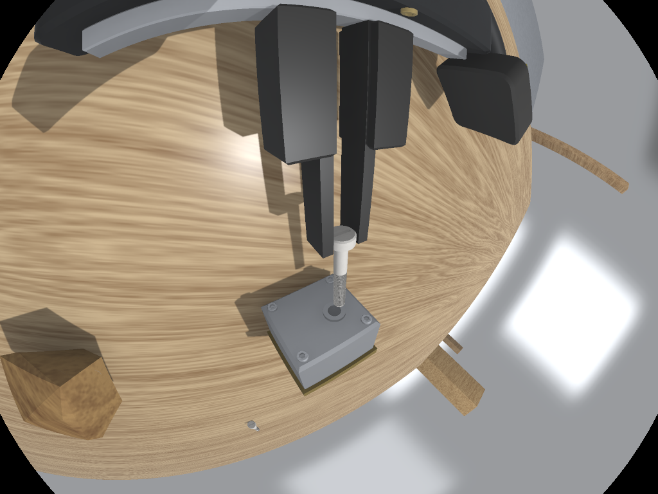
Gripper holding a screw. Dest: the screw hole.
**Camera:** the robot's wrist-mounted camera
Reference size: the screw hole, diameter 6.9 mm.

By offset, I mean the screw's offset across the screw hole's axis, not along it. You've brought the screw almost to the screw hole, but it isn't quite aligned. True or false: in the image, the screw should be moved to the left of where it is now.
True
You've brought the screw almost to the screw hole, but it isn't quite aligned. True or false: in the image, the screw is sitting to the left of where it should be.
False
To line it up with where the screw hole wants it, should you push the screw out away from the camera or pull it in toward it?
Pull in
